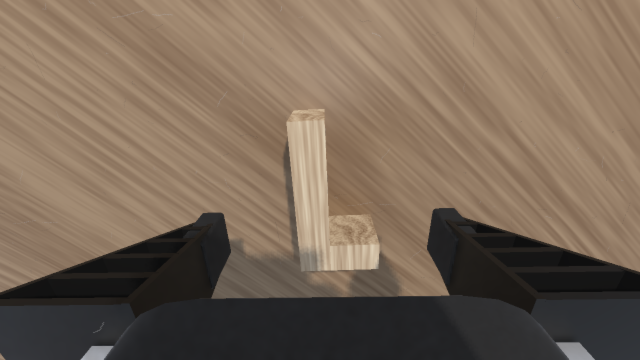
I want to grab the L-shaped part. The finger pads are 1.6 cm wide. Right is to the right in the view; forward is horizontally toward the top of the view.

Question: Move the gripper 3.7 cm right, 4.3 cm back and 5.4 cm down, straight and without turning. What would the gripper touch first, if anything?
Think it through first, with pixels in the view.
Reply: Path of the gripper's tip: [327, 231] to [384, 239]
Height above the table: 5.9 cm to 0.5 cm
After 5.2 cm, a finger hits the L-shaped part at [297, 233].
Answer: The L-shaped part
